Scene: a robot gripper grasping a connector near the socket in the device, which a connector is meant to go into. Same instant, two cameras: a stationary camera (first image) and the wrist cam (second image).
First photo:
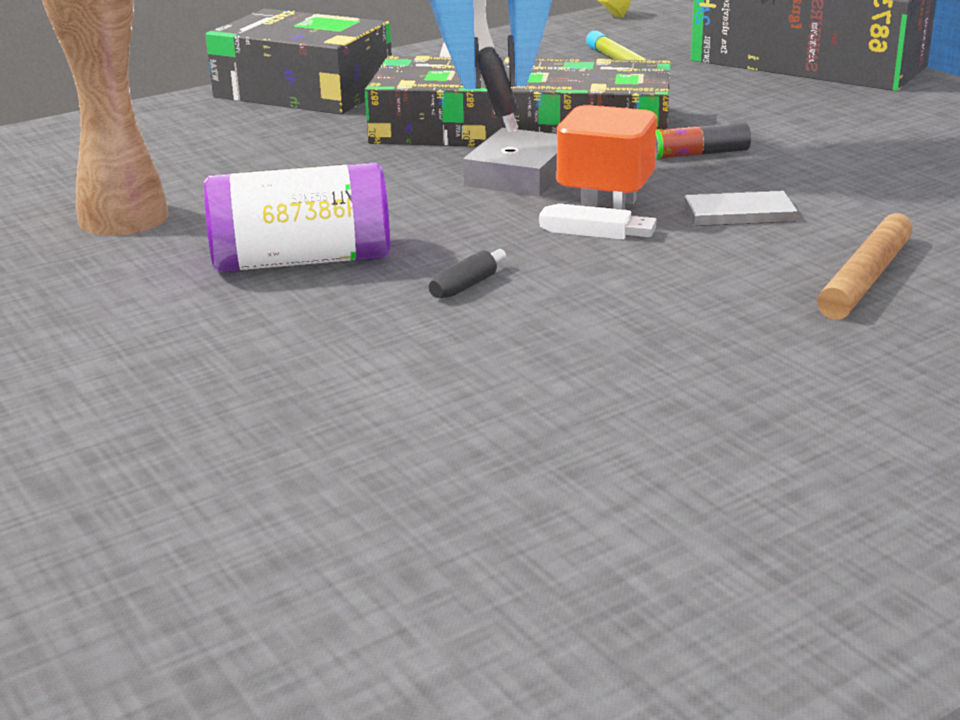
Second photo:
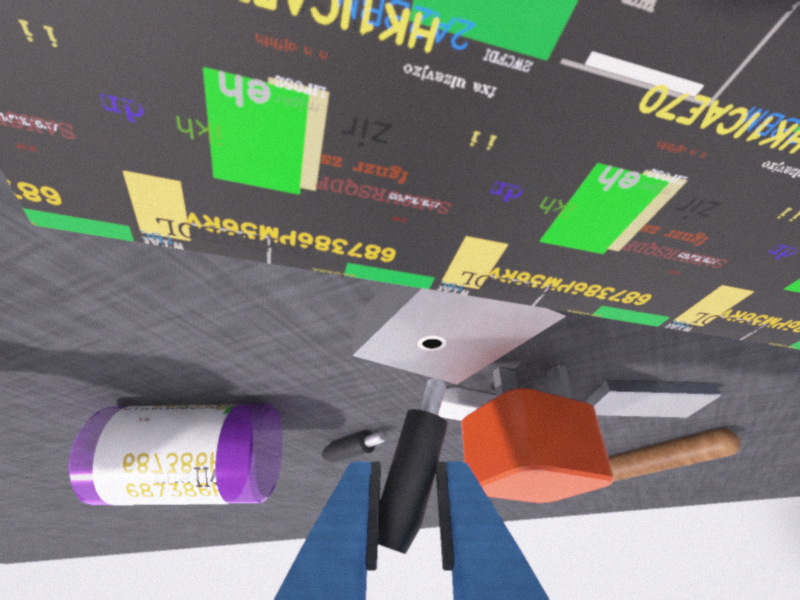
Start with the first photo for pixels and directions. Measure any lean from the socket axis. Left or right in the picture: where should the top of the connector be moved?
Right
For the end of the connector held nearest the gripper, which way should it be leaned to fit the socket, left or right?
right
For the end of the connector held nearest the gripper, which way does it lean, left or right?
left
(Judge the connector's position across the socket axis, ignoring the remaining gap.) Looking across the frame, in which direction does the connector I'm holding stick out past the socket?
To the right.
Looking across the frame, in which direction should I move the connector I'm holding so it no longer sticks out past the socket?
To the left.
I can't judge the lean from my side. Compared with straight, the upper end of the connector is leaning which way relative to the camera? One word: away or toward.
toward
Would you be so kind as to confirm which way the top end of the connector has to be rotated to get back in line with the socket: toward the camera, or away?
Away
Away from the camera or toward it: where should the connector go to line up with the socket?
Away from it
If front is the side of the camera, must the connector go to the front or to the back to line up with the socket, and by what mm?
To the back, 2 mm.
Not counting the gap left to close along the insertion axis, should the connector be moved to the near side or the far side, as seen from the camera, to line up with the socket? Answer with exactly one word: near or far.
far
